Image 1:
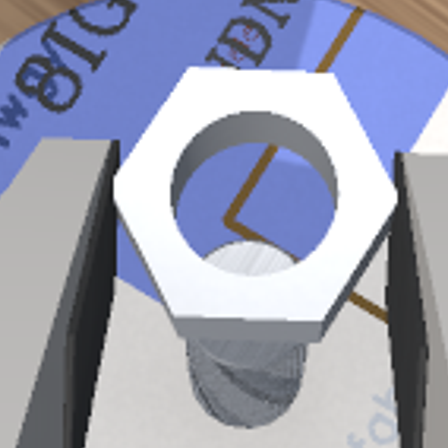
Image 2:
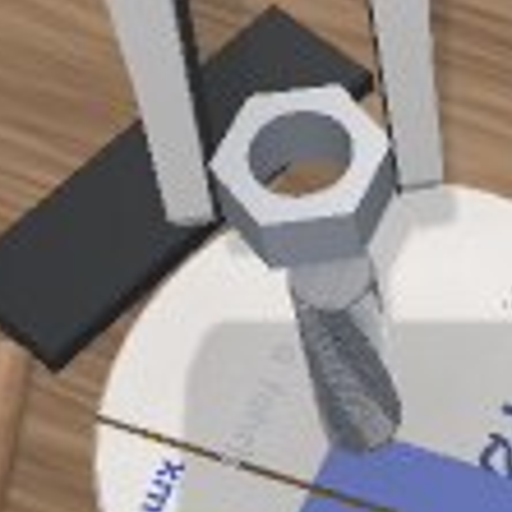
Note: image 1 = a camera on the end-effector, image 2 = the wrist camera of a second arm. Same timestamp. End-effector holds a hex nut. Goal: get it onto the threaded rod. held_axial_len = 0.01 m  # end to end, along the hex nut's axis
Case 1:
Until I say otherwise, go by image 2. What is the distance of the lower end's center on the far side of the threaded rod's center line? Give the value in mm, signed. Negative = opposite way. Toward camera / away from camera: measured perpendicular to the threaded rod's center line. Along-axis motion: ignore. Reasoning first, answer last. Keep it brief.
Lower end at [309, 200], threaded rod at [330, 272]
Gap along the axis ≈ 21.1 mm
Pushed straight on, it lands at [328, 290]
Its miss has a component of 17.3 px to the near side
Scale that way ≈ 6.4 px/mm
Offset = 17.3 / 6.4 = 2.7 mm
Answer: -2.7
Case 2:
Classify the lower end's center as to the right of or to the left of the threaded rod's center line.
left
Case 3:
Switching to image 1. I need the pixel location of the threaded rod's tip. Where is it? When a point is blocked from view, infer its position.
[247, 302]
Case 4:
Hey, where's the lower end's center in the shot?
[255, 221]
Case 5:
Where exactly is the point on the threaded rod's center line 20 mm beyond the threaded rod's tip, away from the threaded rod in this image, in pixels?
[247, 257]
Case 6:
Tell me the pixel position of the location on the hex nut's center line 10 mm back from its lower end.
[254, 192]
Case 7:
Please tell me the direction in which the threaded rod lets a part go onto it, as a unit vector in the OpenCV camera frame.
[-0.08, 0.32, 0.94]
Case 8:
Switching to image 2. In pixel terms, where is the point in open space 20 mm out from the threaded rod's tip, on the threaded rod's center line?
[312, 187]
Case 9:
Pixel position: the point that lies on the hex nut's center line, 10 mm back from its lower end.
[300, 154]
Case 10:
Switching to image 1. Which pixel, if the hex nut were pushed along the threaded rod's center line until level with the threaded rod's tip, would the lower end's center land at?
[254, 272]
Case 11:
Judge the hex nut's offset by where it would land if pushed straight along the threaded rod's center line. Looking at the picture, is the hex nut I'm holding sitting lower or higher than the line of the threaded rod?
higher
